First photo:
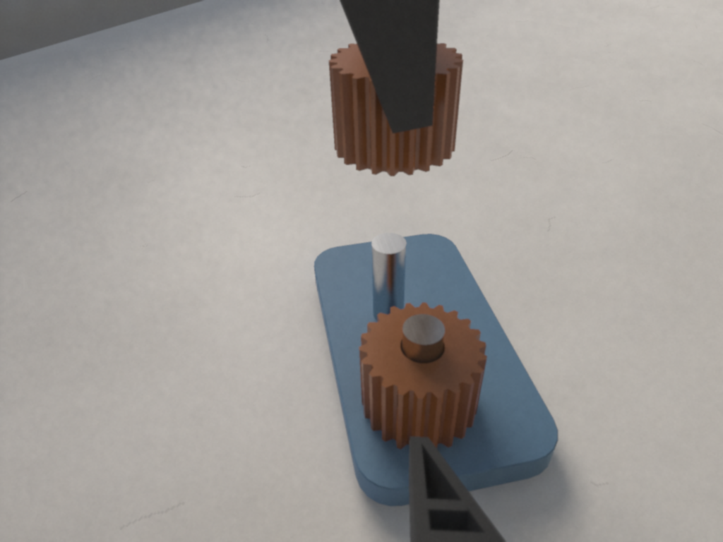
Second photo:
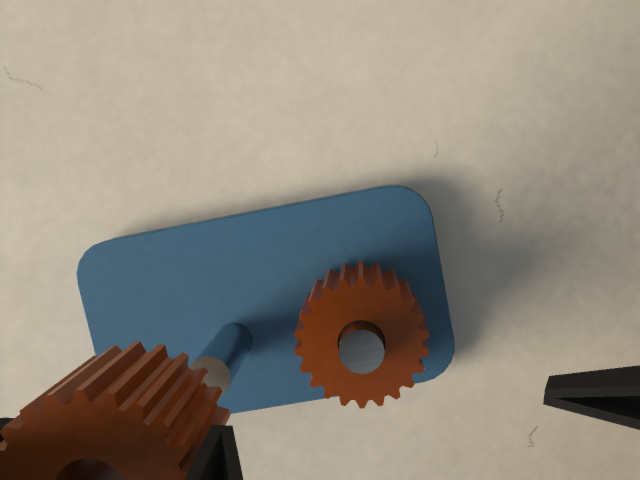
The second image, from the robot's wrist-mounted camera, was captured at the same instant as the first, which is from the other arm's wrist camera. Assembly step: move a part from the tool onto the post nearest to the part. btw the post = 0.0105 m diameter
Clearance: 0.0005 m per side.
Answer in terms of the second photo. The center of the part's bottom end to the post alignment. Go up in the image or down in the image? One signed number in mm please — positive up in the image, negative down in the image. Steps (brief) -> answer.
Leading end at (145, 426), post at (208, 378)
Gap along the axis ≈ 29.7 mm
Pushed straight on, it lands at (189, 371)
Its miss has a component of 6.4 px up in the image
Scale that way ≈ 4.08 px/mm
Offset = 6.4 / 4.08 = 1.6 mm
Final answer: -1.6
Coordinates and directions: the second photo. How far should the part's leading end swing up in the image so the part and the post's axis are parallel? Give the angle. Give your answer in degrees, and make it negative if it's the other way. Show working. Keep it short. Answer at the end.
Leading end at (145, 426)
10 mm back along its center line: (125, 451)
If it were straight, that would be at (125, 451)
The difference has a component of 0.0 px down in the image
At about 5.54 px/mm, that's 0.0 / 5.54 = 0.0 mm
Its back end leans asin(0.0 / 10) = 0° that way
Final answer: 0
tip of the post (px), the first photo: (388, 243)
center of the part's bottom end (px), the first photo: (394, 145)
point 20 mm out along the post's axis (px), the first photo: (389, 185)
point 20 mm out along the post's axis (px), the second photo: (184, 413)
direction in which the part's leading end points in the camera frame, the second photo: [0.06, -0.13, 0.99]
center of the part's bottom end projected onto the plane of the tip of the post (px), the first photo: (393, 233)
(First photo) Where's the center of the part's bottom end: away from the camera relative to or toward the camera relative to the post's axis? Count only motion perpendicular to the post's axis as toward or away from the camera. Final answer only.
away
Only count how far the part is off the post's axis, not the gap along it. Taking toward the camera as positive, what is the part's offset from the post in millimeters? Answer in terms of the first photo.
-4.6 mm
